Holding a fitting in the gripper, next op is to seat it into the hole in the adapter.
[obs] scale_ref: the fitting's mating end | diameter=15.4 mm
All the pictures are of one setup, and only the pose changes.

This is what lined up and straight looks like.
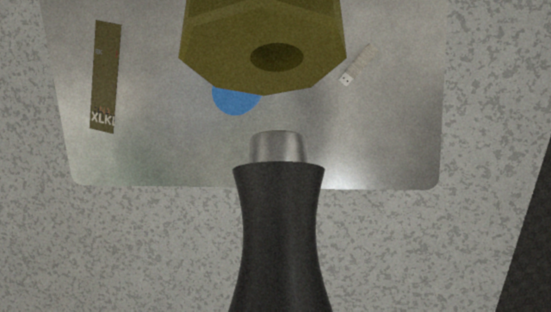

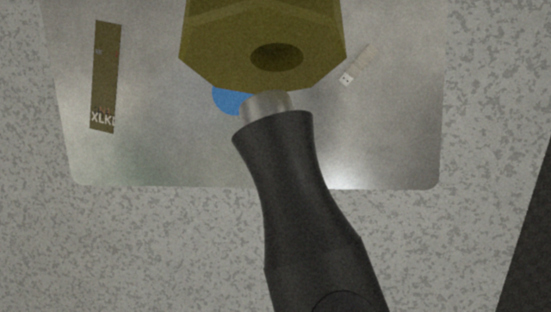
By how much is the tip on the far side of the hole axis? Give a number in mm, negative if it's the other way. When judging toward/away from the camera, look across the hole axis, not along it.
1.7
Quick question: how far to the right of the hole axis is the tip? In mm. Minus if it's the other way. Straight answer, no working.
-3.9
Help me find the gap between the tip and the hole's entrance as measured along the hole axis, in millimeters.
13.7 mm

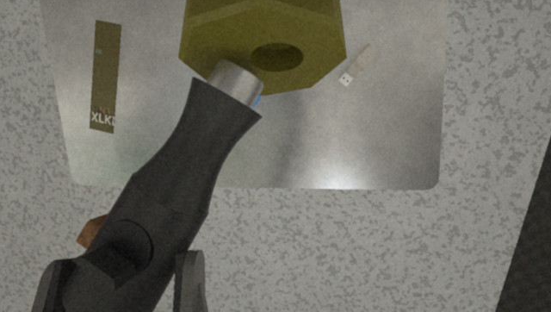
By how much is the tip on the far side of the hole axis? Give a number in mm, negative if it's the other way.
1.7
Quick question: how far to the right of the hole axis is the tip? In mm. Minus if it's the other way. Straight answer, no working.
-10.3
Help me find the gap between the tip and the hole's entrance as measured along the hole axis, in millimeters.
4.1 mm

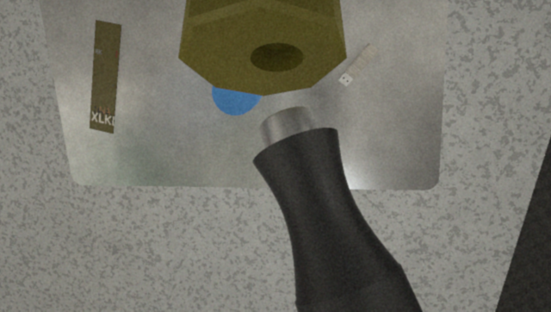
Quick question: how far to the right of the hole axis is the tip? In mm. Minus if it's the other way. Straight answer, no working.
2.0
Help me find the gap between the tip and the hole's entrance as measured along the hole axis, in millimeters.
19.8 mm

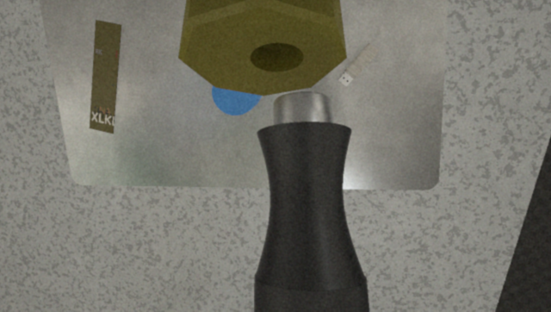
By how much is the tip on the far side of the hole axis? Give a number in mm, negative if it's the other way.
-5.0
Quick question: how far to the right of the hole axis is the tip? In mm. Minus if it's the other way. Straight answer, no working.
6.7
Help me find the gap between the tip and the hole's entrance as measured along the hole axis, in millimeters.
16.6 mm

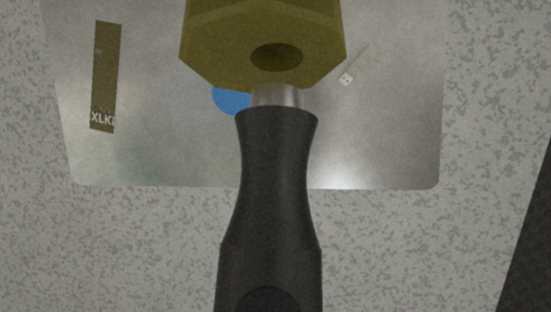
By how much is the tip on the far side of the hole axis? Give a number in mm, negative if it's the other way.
2.1
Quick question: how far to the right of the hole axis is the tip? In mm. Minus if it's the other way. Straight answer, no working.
0.0
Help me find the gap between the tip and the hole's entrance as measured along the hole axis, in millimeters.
10.8 mm
